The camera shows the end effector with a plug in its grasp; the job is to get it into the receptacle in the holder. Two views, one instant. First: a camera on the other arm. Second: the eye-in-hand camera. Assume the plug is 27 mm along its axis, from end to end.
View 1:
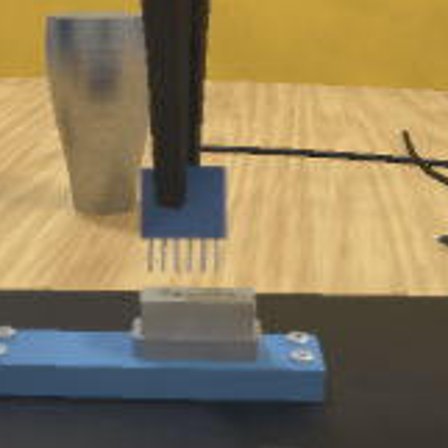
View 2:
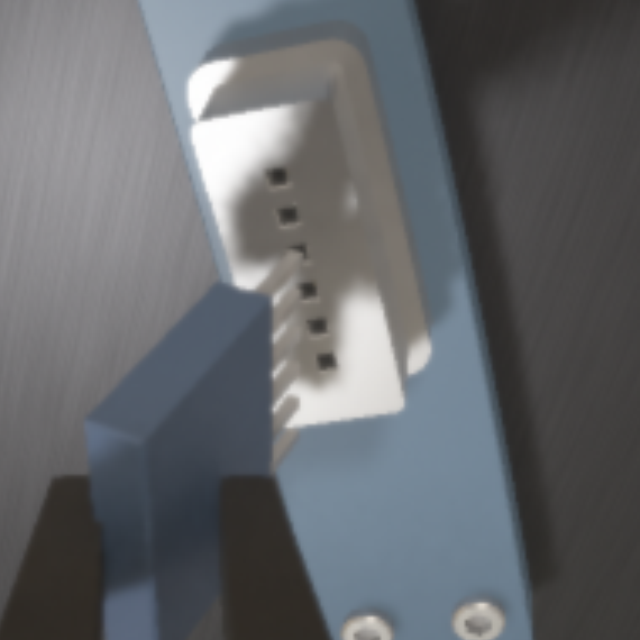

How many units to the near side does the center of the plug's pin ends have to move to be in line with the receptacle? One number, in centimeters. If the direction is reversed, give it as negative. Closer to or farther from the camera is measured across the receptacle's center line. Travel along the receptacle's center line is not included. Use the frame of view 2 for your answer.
0.39
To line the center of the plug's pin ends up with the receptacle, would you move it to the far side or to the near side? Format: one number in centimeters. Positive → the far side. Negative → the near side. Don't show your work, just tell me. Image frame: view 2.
-0.39
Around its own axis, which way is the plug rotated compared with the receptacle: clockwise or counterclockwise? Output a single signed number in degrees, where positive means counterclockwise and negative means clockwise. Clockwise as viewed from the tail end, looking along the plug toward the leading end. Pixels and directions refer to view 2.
-16
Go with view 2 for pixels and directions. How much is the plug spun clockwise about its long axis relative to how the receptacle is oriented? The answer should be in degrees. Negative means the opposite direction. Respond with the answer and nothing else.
16
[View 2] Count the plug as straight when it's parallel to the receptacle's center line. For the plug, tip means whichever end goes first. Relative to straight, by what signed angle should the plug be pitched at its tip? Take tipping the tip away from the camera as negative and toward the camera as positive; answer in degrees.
-9°
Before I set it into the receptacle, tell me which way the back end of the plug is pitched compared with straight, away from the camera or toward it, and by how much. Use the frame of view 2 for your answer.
Away from the camera by 9°
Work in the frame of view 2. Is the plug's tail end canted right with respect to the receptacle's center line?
No
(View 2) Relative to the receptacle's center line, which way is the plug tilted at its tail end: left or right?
Left
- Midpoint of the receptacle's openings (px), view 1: [197, 294]
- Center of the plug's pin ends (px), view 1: [183, 271]
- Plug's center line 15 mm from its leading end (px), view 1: [183, 213]
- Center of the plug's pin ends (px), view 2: [295, 349]
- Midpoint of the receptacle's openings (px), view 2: [302, 273]
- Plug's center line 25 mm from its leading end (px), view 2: [137, 540]
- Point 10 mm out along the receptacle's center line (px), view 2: [288, 332]
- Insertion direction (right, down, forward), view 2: [0.20, -0.45, 0.87]
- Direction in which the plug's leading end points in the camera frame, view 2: [0.50, -0.48, 0.72]
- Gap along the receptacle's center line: 0.58 cm
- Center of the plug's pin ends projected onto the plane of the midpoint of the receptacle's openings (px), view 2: [302, 315]
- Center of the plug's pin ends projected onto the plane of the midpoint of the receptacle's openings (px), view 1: [182, 292]
